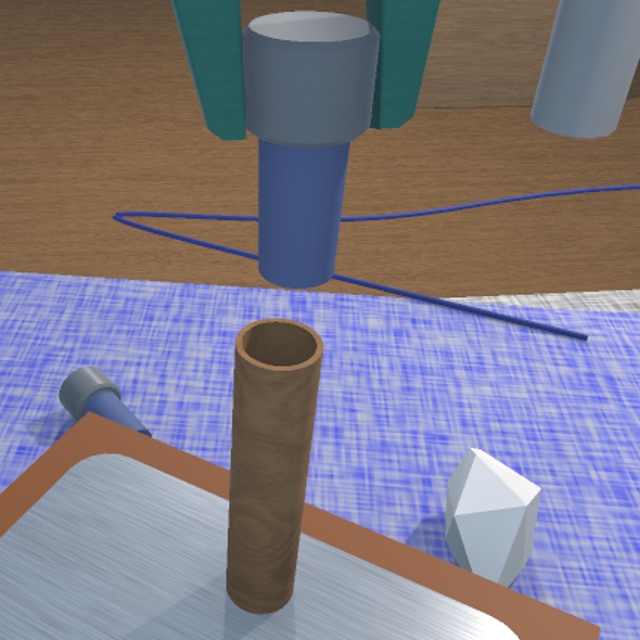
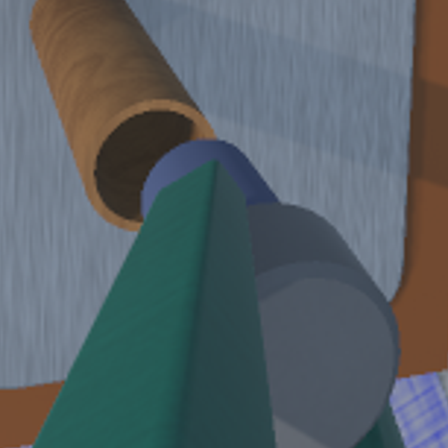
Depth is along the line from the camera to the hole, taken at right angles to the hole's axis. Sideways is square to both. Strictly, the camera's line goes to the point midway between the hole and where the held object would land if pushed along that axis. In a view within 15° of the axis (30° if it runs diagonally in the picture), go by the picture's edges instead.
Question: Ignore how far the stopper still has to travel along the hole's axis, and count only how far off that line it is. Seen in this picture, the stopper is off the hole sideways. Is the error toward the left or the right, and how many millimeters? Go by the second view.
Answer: Toward the right, 3.1 mm
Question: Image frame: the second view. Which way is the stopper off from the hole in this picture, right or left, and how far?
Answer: Right, 3.1 mm
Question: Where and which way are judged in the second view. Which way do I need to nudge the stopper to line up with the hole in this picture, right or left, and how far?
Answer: Left, 3.1 mm
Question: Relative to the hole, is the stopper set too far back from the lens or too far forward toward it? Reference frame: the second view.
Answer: Too far forward toward the lens, 1.6 mm.
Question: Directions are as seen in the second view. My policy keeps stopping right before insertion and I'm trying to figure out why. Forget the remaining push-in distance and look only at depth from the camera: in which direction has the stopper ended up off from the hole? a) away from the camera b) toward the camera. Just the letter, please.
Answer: b
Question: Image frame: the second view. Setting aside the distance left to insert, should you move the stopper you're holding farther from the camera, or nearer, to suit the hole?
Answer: Farther
